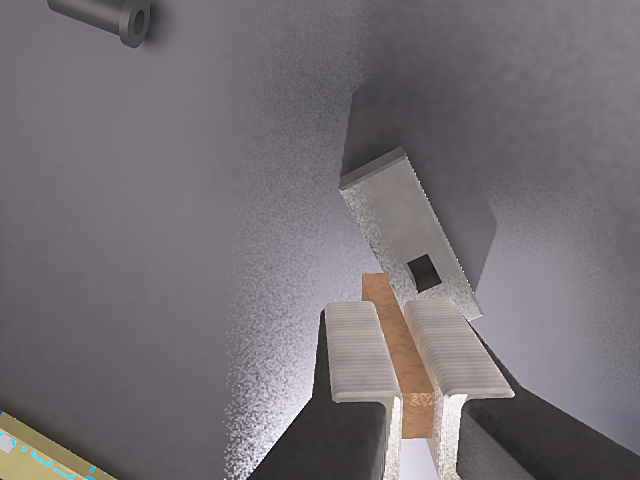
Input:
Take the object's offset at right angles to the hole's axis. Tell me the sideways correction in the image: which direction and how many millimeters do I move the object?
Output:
Right, 13 mm

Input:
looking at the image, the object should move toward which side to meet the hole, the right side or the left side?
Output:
the right side

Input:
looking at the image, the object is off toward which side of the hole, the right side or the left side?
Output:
the left side

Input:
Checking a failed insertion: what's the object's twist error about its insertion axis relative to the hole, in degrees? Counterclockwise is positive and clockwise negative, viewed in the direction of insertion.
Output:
-28°

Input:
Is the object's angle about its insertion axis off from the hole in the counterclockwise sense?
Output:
No.

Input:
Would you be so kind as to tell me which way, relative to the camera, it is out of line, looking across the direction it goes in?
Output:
Toward the camera

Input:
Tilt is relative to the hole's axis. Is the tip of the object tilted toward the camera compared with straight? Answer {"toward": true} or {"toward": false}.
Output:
{"toward": false}

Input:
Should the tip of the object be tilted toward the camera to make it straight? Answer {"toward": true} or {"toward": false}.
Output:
{"toward": true}

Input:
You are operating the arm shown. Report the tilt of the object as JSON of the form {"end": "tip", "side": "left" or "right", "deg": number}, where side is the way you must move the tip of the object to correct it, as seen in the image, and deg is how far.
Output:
{"end": "tip", "side": "right", "deg": 6}

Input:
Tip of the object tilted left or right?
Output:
Left

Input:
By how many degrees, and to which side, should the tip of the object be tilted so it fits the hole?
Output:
6° to the right
